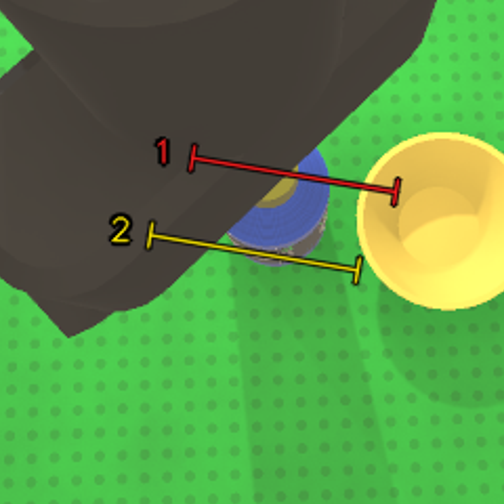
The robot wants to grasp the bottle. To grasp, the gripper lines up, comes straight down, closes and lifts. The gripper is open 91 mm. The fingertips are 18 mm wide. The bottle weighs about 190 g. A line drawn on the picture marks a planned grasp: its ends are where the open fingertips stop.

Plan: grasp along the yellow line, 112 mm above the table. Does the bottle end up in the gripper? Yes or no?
No
